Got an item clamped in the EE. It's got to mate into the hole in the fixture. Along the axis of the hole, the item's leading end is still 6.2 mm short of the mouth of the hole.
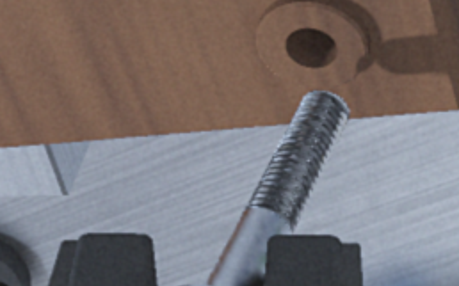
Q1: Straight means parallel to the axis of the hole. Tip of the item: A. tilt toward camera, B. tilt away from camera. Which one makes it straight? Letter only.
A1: B

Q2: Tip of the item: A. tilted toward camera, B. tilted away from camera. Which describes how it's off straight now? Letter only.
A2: A

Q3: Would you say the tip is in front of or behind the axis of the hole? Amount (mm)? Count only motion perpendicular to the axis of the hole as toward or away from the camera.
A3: behind, 2.8 mm

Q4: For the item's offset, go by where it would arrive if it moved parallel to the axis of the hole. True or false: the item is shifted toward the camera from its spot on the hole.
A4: False

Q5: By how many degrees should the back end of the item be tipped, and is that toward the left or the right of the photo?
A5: 10°, toward the right.

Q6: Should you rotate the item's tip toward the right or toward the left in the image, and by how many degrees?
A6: Toward the left, 10°

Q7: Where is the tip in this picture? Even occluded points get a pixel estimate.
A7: (327, 107)

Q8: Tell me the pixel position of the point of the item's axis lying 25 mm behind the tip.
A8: (245, 267)

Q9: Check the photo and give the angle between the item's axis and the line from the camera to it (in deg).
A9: 48°

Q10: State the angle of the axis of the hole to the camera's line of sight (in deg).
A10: 42°

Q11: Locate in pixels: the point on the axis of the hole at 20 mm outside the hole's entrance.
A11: (280, 169)

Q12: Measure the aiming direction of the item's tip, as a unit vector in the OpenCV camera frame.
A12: [0.29, -0.57, 0.77]

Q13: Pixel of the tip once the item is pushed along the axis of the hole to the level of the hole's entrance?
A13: (335, 71)
